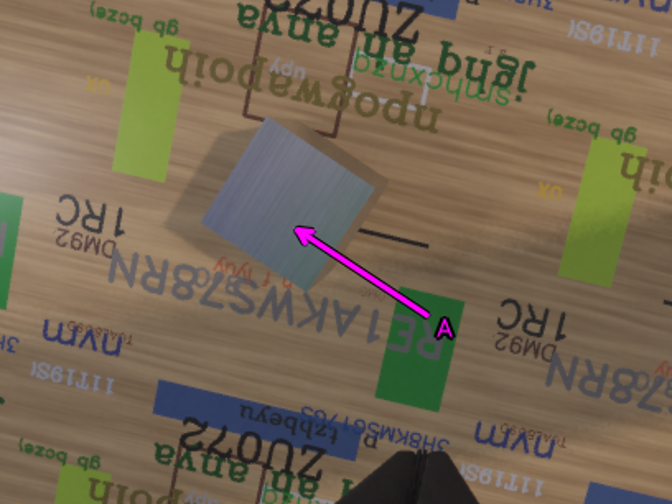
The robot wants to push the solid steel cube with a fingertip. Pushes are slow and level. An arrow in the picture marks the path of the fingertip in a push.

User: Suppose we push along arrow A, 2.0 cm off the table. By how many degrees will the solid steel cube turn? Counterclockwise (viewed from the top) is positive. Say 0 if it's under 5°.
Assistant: -31
